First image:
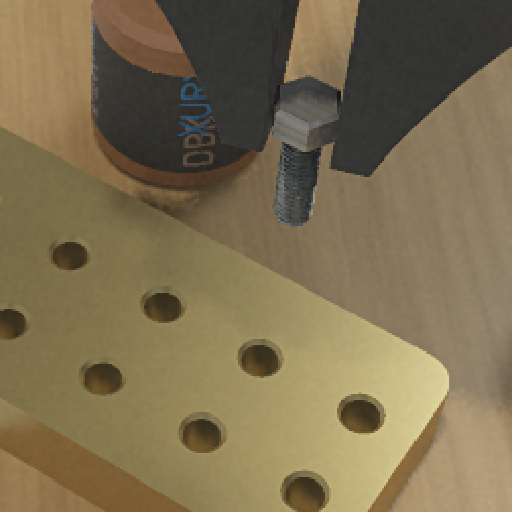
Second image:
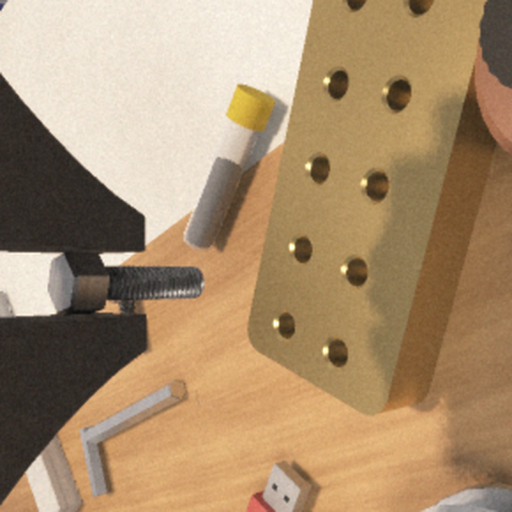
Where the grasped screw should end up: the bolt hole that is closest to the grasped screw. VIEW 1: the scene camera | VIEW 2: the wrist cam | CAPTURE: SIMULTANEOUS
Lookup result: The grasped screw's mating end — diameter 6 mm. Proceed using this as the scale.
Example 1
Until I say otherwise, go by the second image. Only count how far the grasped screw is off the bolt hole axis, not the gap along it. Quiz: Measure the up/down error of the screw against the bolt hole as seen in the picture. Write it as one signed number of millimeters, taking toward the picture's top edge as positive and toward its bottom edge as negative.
-1.9 mm

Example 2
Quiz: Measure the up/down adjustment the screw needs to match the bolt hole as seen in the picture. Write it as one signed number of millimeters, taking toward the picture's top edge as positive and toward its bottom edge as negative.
+1.9 mm

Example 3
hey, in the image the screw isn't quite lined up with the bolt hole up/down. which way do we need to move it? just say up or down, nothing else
up

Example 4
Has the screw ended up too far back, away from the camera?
Yes
